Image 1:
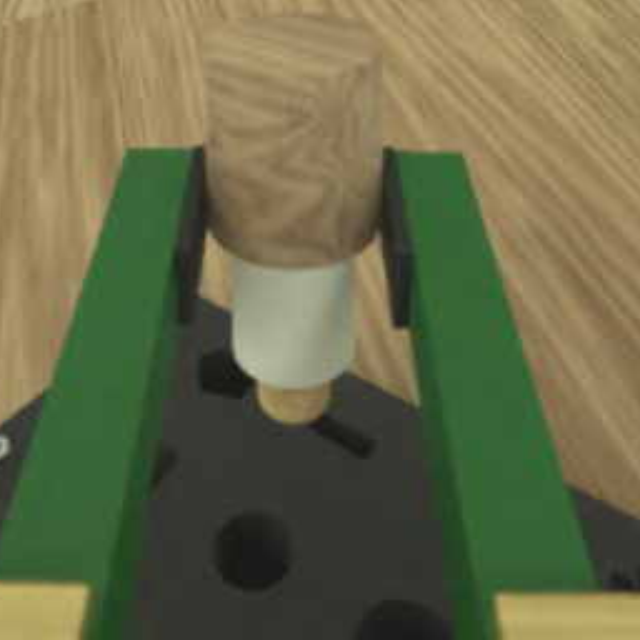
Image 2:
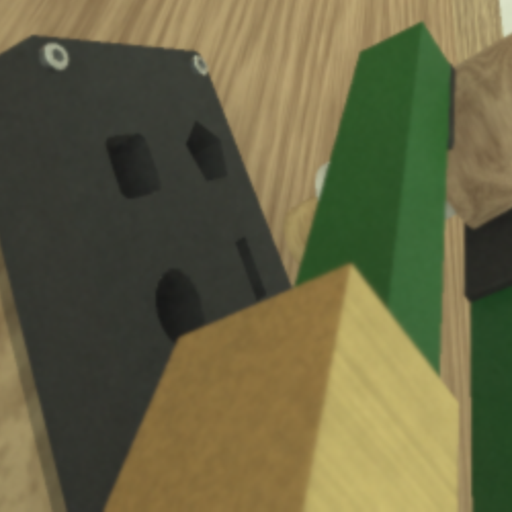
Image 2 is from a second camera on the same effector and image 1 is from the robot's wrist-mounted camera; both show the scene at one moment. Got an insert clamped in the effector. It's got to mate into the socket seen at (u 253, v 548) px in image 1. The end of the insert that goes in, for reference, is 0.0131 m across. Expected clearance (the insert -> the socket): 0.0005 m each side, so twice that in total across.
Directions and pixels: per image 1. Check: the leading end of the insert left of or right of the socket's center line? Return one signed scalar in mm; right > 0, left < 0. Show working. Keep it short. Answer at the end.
Tip at [293, 395], socket at [253, 548]
Gap along the axis ≈ 21.8 mm
Pushed straight in, it lands at [294, 499]
Its miss has a component of 40.5 px right
Scale that way ≈ 5.52 px/mm
Offset = 40.5 / 5.52 = 7.3 mm
Answer: +7.3
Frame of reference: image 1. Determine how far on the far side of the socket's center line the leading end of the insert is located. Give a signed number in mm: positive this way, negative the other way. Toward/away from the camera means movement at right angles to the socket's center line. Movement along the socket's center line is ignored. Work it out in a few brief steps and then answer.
Image 1: tip at [293, 395], socket at [253, 548]
Image 2: tip at [299, 240], socket at [181, 306]
Let g be the gap along the axis, d the offset away from image 1's camera, and s the offset to the right in image 1
s ≈ 7.3 mm
In image 1 it looks 21.3 mm out along the axis: 0.66 g + 0.75 d - 0.02 s = 21.3
In image 2 it looks 0.5 mm across the axis (down is positive): -0.58 d + 0.81 s = 0.5
Solving: g = 21.9 mm, d = 9.3 mm
Answer: +9.3
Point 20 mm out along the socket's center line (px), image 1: [252, 448]
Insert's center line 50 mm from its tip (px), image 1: [293, 138]
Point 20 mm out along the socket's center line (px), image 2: [267, 256]
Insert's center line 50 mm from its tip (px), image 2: [501, 123]
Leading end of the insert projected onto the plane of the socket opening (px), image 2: [213, 290]
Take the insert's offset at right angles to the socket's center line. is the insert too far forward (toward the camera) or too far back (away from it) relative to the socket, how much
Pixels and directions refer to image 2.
too far back, 11.9 mm
